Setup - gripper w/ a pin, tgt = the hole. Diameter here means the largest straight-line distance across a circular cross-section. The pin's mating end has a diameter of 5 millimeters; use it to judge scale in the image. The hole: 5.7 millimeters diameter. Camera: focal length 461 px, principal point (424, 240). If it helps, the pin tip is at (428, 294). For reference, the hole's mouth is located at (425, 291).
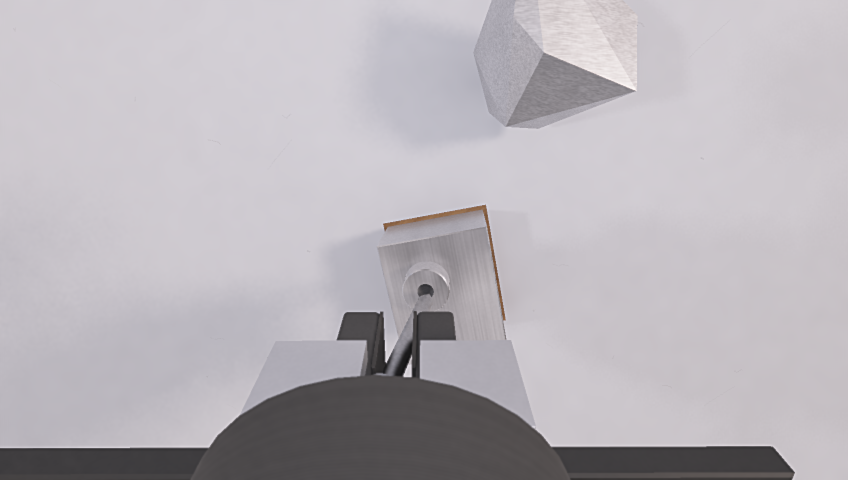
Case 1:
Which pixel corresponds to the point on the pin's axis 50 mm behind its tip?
(394, 369)
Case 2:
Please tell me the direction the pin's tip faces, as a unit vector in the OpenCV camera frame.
[0.17, -0.24, 0.95]
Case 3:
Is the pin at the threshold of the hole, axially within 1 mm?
yes
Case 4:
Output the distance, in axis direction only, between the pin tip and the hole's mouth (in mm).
0.2 mm
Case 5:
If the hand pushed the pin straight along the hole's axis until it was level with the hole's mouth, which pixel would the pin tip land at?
(428, 293)
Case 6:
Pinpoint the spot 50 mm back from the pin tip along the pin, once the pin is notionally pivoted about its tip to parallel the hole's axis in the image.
(416, 375)
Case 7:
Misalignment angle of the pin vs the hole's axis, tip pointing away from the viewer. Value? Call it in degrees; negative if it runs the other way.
0.4
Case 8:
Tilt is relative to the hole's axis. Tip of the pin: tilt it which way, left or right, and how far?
6.1° to the left
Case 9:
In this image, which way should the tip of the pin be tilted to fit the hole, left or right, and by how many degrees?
Left, 6.1 degrees
